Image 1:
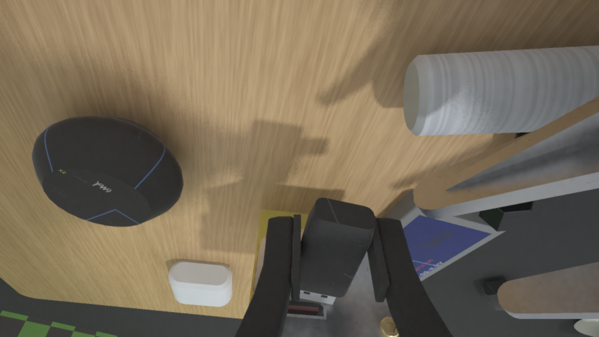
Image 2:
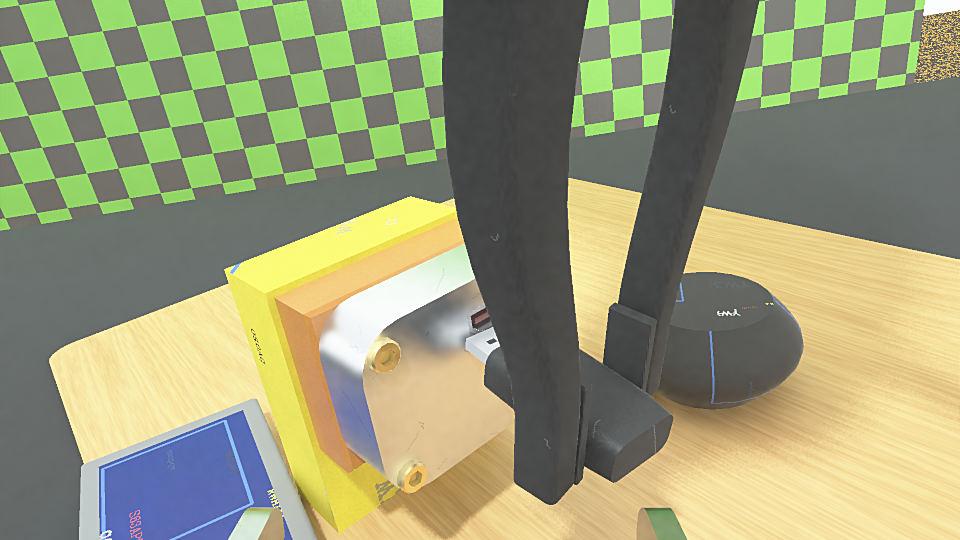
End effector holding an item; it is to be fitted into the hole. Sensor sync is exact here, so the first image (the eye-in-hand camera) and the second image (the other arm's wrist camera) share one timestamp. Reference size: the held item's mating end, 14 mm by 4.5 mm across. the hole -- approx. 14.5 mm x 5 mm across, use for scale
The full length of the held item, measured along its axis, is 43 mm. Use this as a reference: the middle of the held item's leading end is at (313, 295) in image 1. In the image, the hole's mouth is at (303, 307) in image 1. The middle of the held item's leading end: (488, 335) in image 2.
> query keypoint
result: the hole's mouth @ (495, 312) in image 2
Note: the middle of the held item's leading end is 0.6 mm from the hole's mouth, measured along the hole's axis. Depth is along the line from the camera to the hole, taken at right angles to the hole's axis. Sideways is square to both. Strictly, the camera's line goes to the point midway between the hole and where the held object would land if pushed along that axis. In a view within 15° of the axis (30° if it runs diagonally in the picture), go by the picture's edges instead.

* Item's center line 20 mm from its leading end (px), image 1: (326, 262)
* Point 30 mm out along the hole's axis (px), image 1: (318, 272)
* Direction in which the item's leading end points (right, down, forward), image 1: [-0.18, 0.77, 0.61]
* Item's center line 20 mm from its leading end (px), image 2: (552, 382)
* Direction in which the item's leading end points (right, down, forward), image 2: [-0.64, -0.41, 0.64]
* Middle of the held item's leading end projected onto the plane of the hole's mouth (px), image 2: (487, 335)
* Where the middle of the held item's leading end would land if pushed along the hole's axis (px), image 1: (313, 296)

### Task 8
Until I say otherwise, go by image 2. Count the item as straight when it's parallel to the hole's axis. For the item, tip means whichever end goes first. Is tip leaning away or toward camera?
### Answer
toward

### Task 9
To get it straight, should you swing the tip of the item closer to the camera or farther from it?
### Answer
farther

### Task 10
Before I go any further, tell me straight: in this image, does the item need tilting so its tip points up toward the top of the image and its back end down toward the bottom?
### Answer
No

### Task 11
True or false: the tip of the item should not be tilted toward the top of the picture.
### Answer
True

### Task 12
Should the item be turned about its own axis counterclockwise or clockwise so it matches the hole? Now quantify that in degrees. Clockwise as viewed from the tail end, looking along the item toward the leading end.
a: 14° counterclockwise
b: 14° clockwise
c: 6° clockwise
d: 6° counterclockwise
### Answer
d

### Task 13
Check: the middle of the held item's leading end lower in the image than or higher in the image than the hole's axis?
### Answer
Lower

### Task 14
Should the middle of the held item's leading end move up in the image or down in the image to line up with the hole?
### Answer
Up

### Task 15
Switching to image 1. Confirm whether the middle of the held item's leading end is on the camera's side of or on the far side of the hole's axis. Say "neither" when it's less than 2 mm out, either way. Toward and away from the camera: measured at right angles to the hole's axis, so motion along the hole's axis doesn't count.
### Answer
Far side

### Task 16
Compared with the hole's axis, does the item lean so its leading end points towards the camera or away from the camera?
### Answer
Towards
